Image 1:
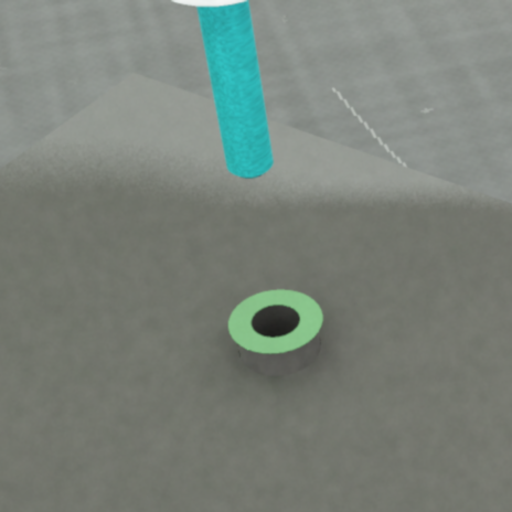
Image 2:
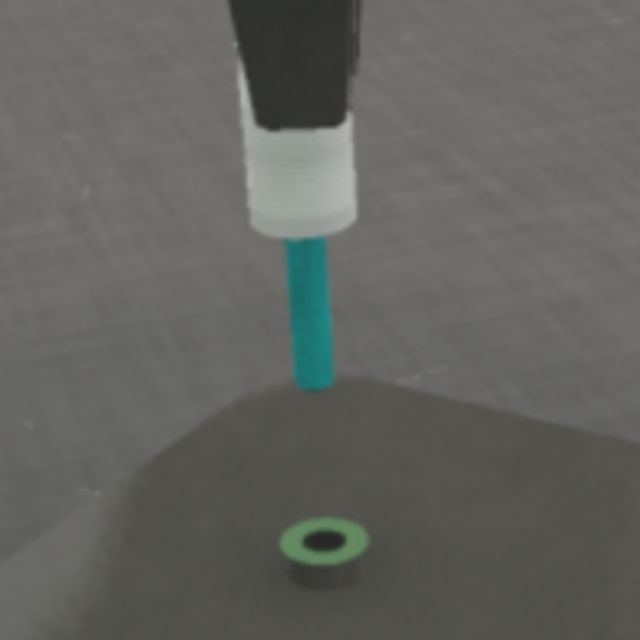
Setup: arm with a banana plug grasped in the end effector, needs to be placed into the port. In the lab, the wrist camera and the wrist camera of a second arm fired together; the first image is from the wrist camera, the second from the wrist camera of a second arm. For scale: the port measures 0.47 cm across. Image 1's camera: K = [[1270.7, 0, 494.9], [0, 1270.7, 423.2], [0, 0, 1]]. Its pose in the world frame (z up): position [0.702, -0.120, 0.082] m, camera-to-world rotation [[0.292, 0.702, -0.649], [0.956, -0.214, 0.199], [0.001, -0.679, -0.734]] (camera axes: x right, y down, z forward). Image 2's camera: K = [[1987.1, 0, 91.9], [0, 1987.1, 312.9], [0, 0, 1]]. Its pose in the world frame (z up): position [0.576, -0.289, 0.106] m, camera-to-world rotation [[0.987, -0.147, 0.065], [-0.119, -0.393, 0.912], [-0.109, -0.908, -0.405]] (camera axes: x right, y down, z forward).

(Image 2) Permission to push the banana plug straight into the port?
Yes. It's lined up and straight, so slide it straight in.
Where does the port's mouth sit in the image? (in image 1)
[275, 321]
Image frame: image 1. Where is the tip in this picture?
[251, 168]
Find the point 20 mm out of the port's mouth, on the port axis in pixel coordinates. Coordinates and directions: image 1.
[246, 147]
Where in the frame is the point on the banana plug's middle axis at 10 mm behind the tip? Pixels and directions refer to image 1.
[233, 65]
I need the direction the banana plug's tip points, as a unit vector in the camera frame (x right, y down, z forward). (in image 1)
[0.00, 0.68, 0.73]
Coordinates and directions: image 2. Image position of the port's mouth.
[324, 541]
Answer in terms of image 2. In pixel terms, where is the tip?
[315, 385]
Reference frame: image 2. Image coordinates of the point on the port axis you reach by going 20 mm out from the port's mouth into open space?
[311, 367]
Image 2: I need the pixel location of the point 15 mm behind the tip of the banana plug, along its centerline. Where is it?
[305, 246]
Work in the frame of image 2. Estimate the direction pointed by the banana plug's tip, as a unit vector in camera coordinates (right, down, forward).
[0.11, 0.91, 0.41]
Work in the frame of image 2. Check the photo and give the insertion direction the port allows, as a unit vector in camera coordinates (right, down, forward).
[0.11, 0.91, 0.41]
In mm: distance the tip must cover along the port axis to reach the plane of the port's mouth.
17.9 mm
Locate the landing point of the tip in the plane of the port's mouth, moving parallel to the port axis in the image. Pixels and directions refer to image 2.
[326, 540]
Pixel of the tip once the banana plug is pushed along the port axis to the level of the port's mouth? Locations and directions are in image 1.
[277, 322]
